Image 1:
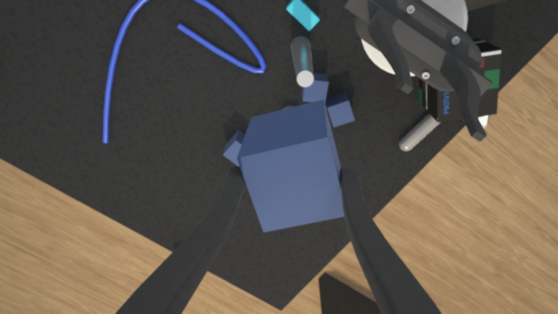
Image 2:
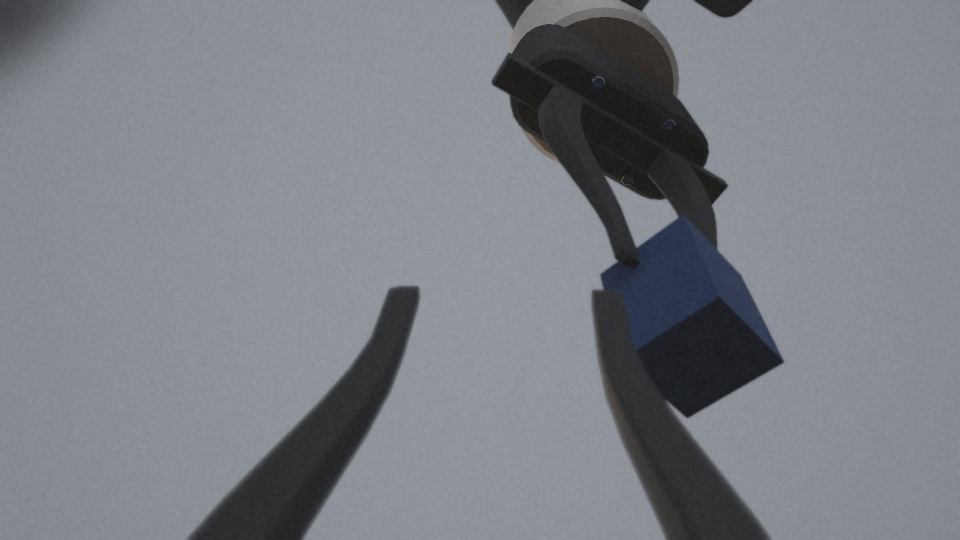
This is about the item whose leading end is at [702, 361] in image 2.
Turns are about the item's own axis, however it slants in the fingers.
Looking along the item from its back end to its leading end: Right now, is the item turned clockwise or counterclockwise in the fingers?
Counterclockwise
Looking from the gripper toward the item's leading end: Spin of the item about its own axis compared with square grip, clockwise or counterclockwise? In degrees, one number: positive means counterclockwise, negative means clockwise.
15
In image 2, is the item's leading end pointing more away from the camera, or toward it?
Toward
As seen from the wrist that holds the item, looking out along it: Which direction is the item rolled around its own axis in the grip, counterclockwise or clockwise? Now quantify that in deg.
Counterclockwise, 15°
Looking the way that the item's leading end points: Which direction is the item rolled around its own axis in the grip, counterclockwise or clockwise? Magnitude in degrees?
Counterclockwise, 15°
